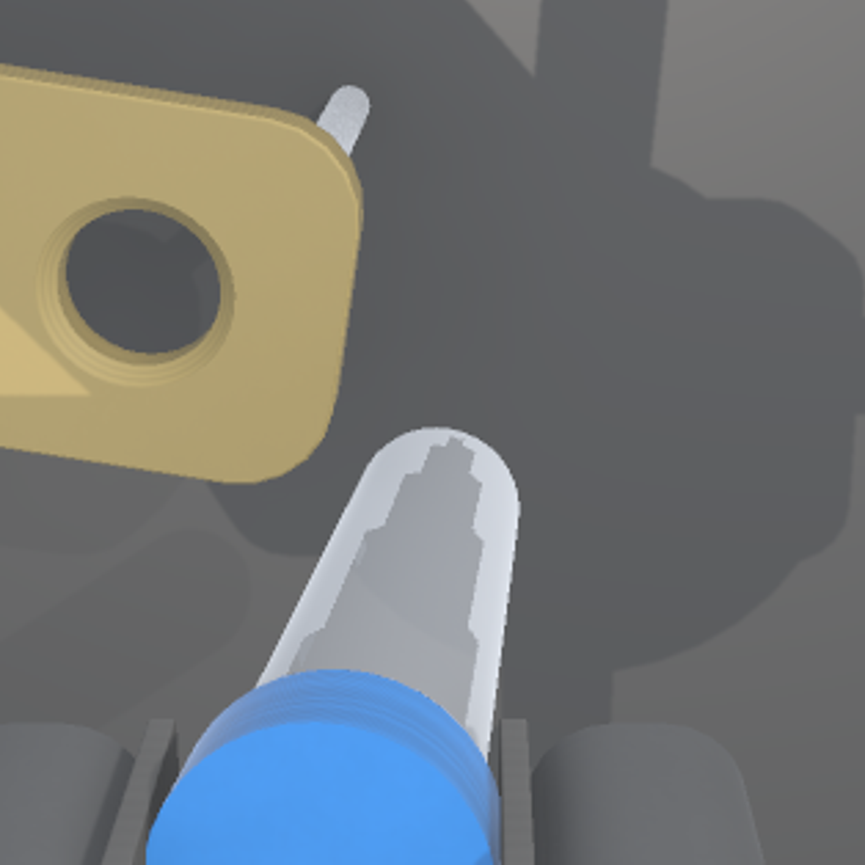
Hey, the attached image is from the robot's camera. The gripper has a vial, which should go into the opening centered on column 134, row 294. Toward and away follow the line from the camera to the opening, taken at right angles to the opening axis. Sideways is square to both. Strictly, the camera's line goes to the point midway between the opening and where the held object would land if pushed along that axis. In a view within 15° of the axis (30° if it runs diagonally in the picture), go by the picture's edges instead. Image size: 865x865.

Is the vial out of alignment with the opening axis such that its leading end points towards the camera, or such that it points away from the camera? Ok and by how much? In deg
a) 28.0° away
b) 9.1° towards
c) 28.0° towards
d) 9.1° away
d
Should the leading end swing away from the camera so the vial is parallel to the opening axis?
no
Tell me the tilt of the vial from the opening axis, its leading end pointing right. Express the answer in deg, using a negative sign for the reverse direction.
5.2
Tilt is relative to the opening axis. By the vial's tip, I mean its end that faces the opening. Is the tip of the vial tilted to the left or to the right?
The tip is tilted to the right.
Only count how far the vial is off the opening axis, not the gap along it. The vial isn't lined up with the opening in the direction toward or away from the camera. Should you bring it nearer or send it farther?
Nearer
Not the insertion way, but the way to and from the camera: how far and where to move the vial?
6.8 mm closer to the camera
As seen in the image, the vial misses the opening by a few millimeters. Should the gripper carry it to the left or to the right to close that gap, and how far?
To the left, 38.2 mm
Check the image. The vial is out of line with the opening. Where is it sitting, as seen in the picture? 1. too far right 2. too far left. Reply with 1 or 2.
1
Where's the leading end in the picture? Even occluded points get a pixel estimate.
[438, 505]
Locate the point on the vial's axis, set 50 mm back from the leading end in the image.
[380, 693]
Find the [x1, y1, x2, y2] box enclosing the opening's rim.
[52, 214, 217, 371]
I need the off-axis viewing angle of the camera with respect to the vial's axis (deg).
16.9°
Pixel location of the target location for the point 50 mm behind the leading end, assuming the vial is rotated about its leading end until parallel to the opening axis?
[399, 804]
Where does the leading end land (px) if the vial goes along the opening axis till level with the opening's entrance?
[442, 470]
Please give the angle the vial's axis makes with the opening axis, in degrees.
10.5°
